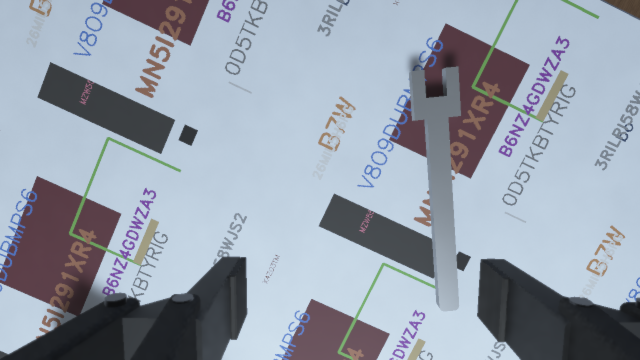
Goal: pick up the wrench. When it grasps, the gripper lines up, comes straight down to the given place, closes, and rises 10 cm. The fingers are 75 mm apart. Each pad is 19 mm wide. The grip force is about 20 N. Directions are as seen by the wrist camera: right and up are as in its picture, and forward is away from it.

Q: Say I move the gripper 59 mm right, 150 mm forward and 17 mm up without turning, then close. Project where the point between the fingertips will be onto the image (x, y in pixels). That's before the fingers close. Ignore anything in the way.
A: [424, 204]

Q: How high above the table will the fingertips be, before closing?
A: 4 mm

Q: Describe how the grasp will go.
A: It's held firmly, and lifts cleanly.

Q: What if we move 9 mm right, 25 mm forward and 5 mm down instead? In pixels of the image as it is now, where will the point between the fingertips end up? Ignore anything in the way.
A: [377, 282]

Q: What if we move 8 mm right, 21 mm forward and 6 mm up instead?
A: [378, 257]

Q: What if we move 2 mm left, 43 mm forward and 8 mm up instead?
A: [346, 242]

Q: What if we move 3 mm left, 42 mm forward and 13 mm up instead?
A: [345, 229]
